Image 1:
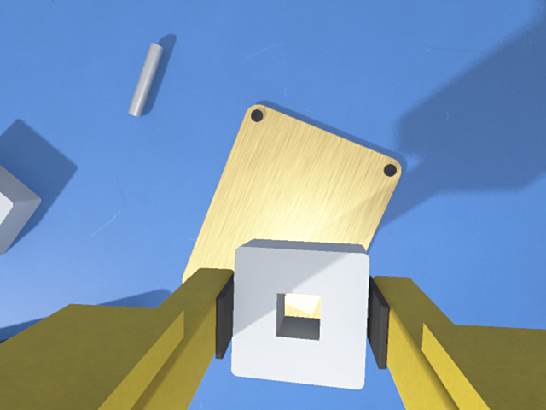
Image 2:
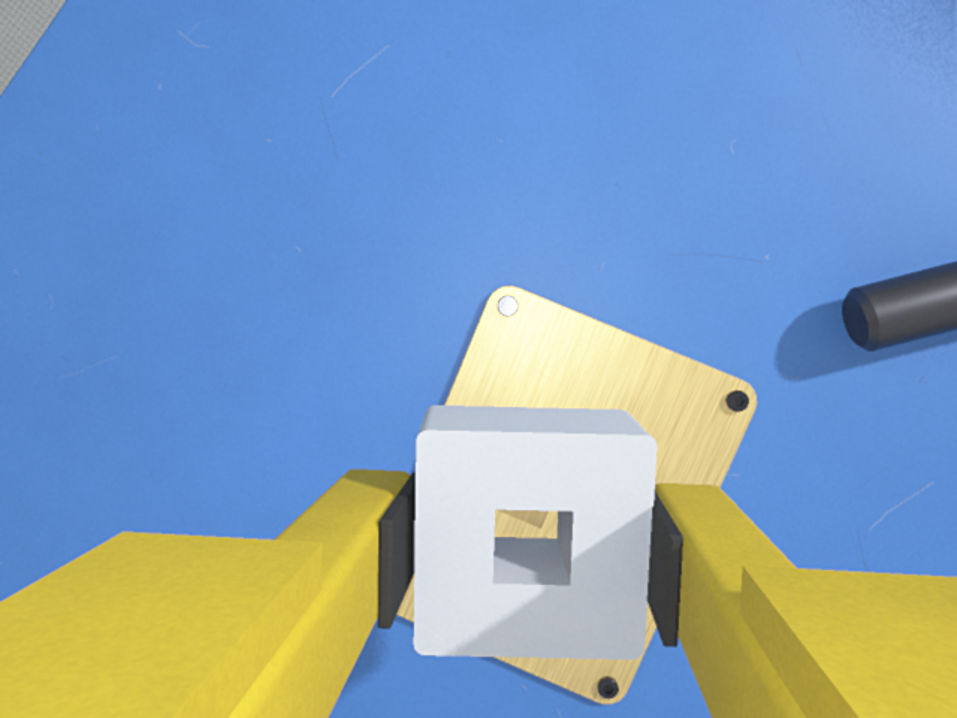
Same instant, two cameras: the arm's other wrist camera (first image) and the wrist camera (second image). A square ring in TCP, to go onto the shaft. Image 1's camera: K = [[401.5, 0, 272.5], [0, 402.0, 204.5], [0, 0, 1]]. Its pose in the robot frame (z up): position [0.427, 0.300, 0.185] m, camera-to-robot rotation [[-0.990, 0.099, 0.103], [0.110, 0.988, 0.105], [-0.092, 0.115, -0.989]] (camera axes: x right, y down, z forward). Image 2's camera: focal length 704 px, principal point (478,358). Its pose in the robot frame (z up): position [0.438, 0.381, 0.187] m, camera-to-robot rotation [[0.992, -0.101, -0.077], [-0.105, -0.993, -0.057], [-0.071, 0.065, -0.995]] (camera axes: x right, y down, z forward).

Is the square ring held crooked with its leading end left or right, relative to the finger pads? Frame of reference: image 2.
Left

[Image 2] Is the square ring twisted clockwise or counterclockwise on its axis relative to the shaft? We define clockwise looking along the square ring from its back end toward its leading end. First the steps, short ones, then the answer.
Across its leading end, its midline runs from (423,503) to (625,508)
Matched to the shaft, that would run from (431,468) to (616,542)
So it's rolled about 21° counterclockwise
Final answer: Counterclockwise

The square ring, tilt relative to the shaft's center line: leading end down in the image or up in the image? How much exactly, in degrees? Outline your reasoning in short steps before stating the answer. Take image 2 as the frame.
Leading end at (524,505)
10 mm back along its center line: (528,525)
If it were straight, that would be at (524,521)
The difference has a component of 4.4 px down in the image
At about 5.74 px/mm, that's 4.4 / 5.74 = 0.8 mm
Its back end leans asin(0.8 / 10) = 5° that way, so its leading end points up in the image
Final answer: Up, 5 deg

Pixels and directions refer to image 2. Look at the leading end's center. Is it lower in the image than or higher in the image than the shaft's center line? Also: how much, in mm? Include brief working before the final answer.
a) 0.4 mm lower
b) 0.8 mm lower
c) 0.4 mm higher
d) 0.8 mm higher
Leading end at (524,505), shaft at (526,493)
Gap along the axis ≈ 5.8 mm
Pushed straight on, it lands at (524,497)
Its miss has a component of 4.3 px down in the image
Scale that way ≈ 5.09 px/mm
Offset = 4.3 / 5.09 = 0.8 mm
Final answer: b

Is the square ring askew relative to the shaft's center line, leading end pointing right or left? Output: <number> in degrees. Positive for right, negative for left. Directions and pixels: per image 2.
-4

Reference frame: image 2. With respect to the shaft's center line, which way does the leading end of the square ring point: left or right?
Left
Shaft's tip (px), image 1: (303,294)
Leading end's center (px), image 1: (304,298)
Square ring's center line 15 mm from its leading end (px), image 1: (299,312)
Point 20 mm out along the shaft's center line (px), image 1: (302,317)
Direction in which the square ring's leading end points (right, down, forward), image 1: [0.16, -0.04, 0.99]
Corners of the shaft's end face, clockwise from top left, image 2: (511,457), (562,479), (541,528), (490,507)
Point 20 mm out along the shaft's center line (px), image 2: (526,524)
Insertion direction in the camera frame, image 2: [0.07, -0.06, 1.00]
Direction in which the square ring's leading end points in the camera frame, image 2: [0.00, -0.14, 0.99]
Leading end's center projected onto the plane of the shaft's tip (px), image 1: (304,292)
